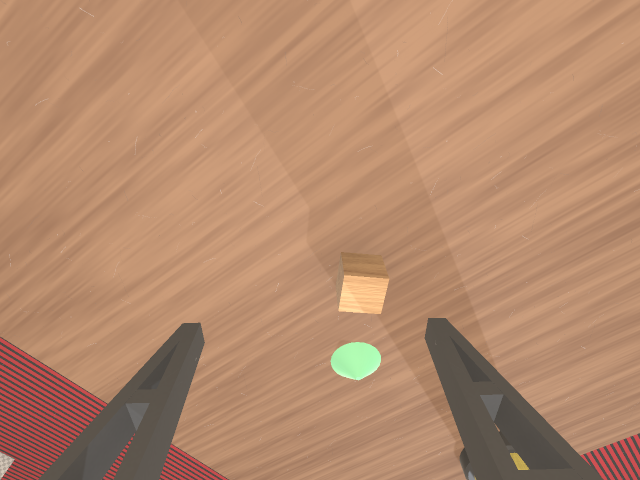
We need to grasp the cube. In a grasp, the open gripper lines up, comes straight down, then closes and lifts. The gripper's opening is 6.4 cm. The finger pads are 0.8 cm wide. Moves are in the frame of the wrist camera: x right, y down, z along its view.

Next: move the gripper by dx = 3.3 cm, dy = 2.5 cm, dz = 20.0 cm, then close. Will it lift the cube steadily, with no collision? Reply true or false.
false

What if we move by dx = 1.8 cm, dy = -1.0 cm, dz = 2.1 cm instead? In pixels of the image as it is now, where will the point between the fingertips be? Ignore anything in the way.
(369, 285)

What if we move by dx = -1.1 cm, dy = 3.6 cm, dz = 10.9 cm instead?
(299, 344)

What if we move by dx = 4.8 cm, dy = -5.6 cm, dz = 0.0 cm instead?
(482, 135)
